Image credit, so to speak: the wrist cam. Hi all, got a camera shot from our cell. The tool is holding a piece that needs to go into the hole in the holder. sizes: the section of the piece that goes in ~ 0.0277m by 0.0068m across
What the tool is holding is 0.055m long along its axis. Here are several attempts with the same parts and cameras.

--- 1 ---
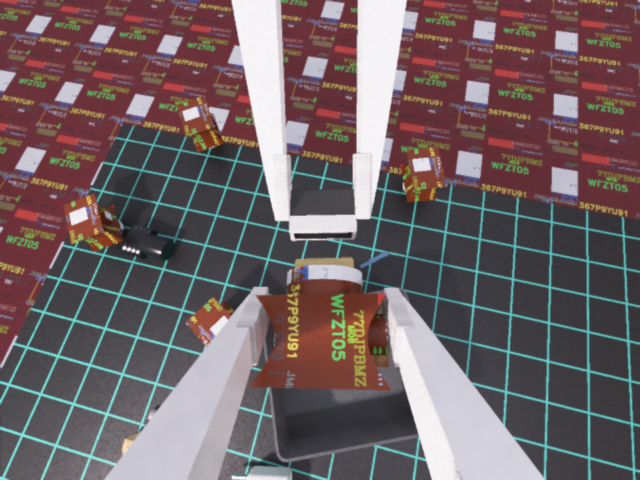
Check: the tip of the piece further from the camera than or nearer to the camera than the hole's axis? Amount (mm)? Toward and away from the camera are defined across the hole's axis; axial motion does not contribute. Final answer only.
further, 3 mm
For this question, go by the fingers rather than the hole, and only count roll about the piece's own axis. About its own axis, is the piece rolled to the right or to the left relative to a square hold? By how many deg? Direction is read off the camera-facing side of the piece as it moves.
left, 7 deg

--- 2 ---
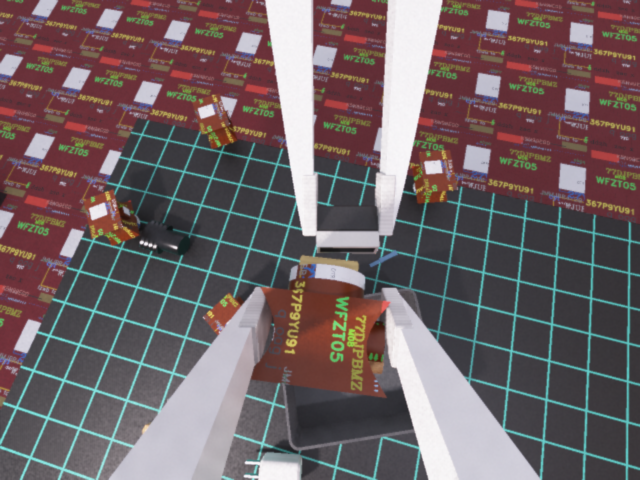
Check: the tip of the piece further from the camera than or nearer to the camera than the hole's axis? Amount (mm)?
nearer, 10 mm
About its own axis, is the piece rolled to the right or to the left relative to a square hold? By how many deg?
0 deg

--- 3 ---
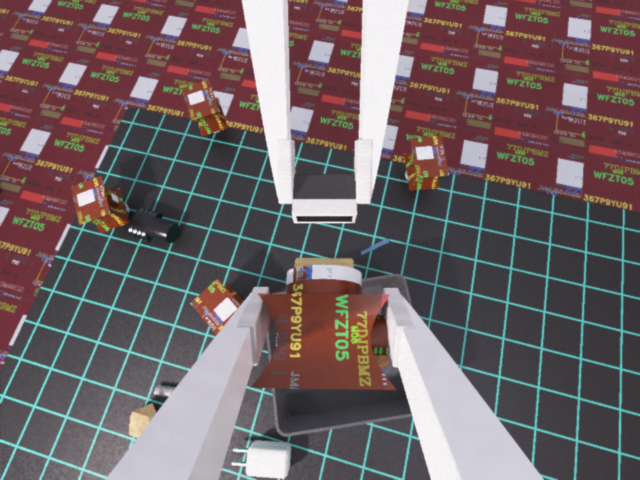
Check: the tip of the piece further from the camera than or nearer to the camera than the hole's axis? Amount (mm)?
0 mm
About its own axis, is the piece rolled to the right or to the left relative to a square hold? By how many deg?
0 deg

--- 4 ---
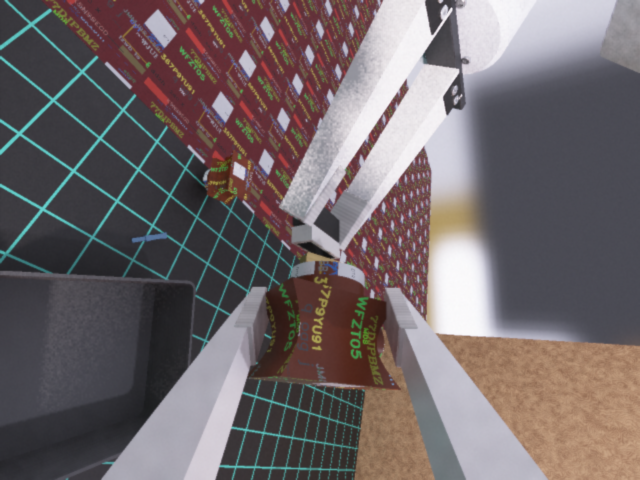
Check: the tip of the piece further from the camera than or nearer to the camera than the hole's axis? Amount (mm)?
nearer, 3 mm
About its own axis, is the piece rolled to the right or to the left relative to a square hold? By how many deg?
right, 32 deg

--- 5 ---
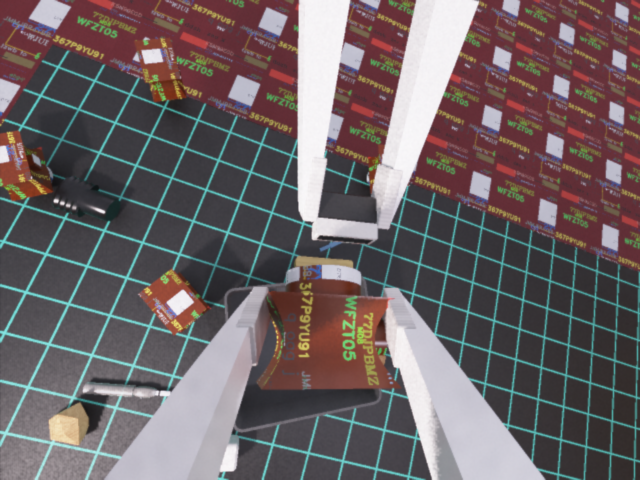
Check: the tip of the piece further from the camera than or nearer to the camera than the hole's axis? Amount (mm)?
nearer, 7 mm
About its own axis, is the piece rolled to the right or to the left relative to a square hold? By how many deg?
right, 15 deg

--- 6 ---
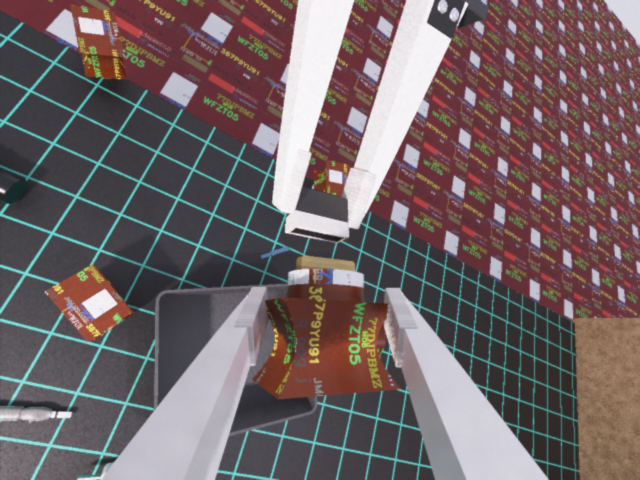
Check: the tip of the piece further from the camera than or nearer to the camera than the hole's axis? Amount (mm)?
nearer, 9 mm
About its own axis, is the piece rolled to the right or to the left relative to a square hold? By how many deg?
right, 26 deg
